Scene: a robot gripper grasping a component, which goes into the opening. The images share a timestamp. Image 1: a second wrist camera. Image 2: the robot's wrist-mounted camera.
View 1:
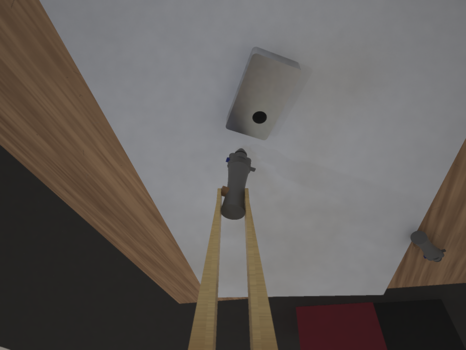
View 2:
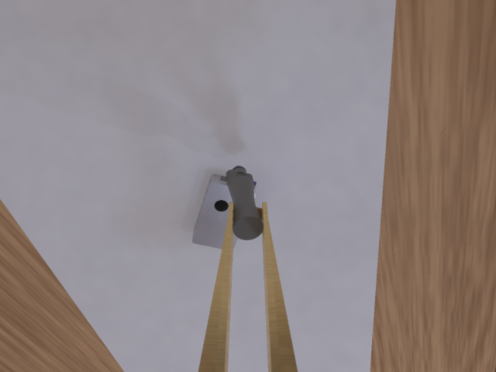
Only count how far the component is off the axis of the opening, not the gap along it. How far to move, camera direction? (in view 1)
29.2 mm toward the camera.
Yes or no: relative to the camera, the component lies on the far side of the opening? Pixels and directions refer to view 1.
Yes
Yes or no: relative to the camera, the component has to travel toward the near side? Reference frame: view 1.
Yes
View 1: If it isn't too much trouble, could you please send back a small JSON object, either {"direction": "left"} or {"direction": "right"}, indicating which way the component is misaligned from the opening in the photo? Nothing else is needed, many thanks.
{"direction": "left"}
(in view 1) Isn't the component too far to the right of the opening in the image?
No
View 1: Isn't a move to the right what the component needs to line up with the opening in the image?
Yes
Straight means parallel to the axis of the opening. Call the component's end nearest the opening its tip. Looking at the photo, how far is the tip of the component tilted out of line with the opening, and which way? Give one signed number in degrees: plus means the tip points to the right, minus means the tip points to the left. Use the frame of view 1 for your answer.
3°
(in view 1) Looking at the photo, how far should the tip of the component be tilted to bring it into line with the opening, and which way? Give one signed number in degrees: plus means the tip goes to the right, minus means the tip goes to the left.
-3°
